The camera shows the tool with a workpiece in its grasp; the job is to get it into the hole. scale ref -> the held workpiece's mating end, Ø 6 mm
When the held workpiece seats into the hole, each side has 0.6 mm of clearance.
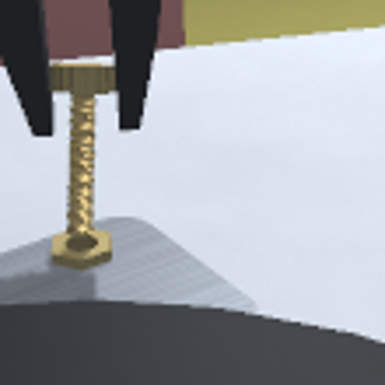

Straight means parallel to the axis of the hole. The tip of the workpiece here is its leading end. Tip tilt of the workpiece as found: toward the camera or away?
As found, the tip is tilted 20° toward the camera.
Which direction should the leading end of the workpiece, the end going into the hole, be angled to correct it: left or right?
right
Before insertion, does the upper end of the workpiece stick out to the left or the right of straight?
right
